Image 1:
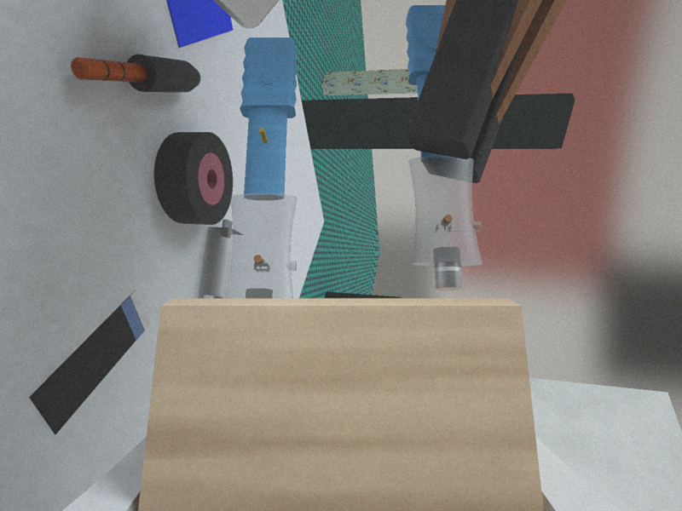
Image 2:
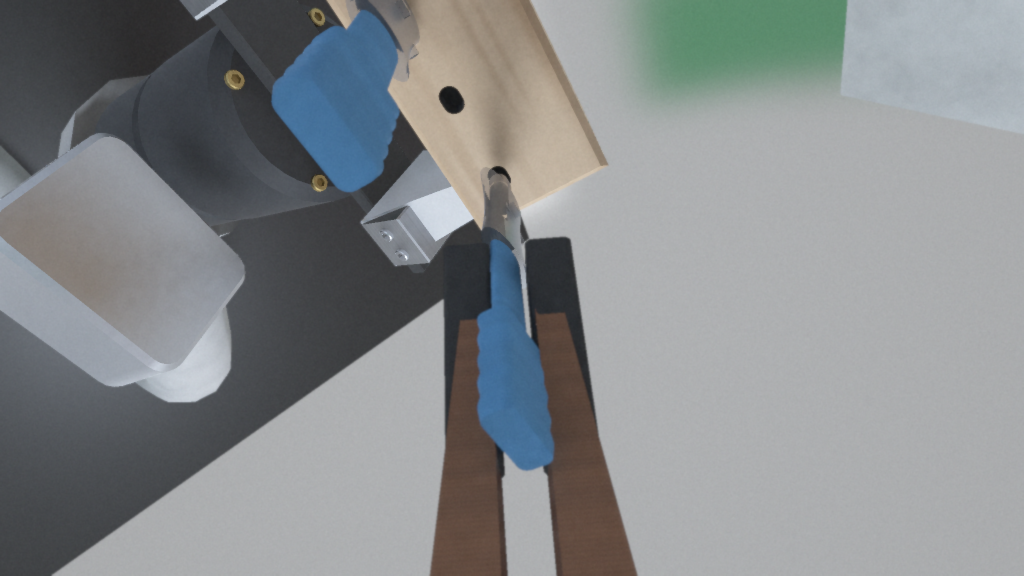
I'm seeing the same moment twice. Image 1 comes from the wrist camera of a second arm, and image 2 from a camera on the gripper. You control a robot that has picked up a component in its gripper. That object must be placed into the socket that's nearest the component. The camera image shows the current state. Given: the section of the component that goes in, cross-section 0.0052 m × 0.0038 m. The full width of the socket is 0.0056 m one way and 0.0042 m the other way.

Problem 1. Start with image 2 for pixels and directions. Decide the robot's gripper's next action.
It's lined up and straight, so push it straight in.
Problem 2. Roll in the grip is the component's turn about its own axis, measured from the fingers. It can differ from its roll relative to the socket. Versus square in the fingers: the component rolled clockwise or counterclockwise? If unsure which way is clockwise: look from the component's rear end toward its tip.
counterclockwise
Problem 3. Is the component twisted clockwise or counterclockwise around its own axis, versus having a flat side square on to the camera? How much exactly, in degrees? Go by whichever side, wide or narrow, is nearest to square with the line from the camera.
counterclockwise, 26°
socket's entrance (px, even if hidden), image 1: (450, 305)
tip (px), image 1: (448, 289)
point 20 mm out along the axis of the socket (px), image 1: (444, 208)
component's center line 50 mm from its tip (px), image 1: (435, 69)
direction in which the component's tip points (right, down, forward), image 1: [0.00, 0.97, -0.25]
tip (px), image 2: (500, 184)
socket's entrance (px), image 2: (499, 178)
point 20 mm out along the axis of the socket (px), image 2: (503, 226)
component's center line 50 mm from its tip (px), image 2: (511, 350)
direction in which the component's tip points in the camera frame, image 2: [-0.05, -0.59, 0.81]
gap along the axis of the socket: 3 mm
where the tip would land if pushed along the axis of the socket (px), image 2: (499, 177)
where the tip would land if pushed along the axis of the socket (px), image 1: (450, 305)
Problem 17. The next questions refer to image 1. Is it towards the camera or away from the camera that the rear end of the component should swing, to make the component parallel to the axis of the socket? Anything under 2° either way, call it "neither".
neither
